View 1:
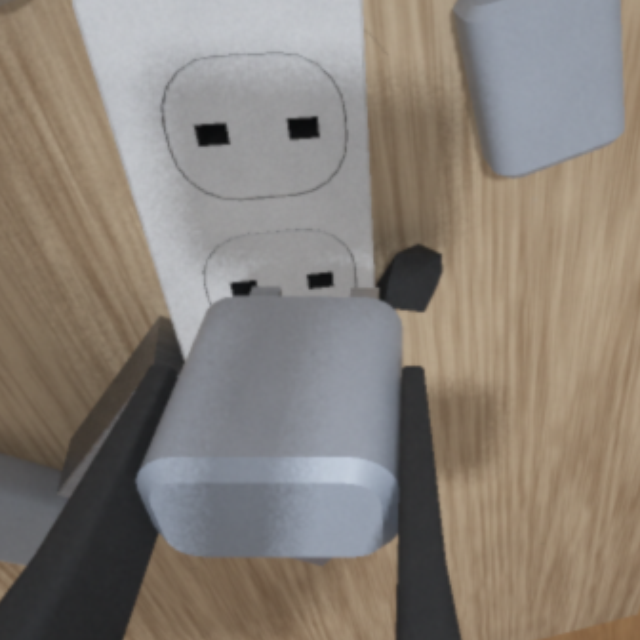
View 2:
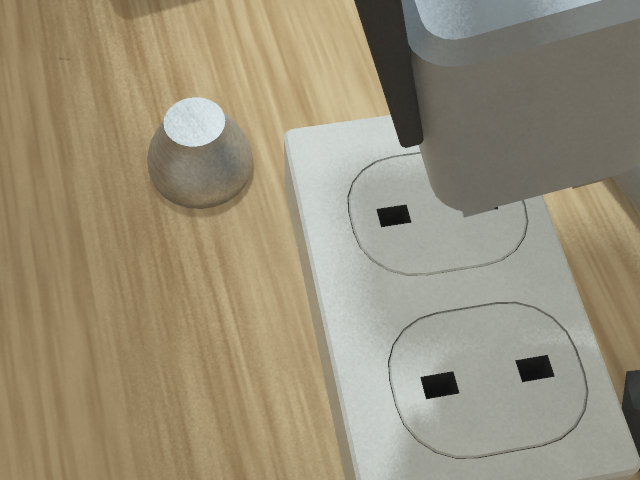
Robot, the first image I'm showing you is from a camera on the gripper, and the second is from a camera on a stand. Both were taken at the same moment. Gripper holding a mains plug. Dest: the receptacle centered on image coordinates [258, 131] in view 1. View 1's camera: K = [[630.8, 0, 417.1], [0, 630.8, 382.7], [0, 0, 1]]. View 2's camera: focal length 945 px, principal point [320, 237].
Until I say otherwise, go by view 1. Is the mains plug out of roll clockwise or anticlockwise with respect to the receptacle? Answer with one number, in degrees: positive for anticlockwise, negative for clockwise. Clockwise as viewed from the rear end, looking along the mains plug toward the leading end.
0
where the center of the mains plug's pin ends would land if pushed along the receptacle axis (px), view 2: [494, 283]
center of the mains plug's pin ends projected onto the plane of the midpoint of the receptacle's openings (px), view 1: [302, 212]
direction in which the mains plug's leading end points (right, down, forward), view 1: [0.00, -0.67, 0.74]
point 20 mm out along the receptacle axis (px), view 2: [448, 162]
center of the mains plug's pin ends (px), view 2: [530, 192]
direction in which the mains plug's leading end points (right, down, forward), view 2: [0.19, 0.47, 0.86]
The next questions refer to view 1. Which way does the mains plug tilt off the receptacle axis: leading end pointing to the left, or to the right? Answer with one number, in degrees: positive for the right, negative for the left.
+12
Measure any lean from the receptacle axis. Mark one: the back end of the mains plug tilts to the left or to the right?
left
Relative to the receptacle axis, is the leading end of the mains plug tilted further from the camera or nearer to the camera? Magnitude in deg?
further, 1°
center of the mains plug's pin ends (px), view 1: [316, 293]
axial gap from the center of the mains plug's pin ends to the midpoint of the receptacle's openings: 39.2 mm
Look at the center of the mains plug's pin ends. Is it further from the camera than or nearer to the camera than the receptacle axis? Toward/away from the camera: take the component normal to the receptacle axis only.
further
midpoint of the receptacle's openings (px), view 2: [437, 209]
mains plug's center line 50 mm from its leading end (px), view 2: [531, 24]
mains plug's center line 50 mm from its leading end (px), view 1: [283, 460]
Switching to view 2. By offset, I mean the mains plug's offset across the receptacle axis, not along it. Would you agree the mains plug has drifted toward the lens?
Yes
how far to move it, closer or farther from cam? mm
farther, 15.4 mm
